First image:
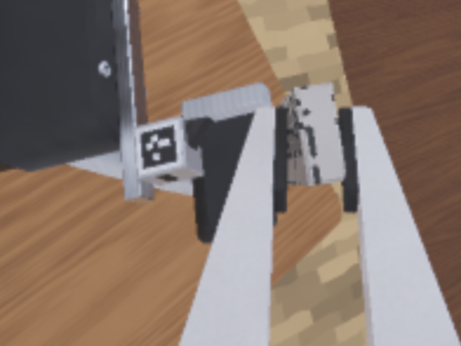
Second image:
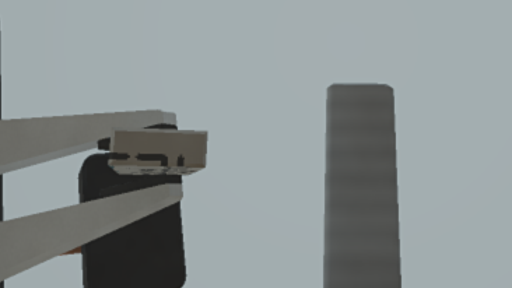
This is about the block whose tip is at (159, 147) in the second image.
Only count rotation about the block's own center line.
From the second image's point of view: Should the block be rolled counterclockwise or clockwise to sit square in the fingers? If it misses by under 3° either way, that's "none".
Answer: counterclockwise
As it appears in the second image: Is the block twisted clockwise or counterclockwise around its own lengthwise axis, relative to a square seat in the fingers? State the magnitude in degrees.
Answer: 8° clockwise
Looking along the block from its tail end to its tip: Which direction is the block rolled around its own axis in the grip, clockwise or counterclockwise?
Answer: counterclockwise
